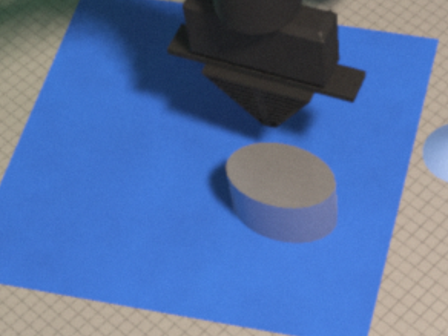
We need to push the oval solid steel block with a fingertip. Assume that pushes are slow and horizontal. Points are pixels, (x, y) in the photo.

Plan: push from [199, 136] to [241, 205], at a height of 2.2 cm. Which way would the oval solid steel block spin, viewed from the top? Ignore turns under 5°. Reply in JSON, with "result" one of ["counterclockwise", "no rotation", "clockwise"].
{"result": "counterclockwise"}
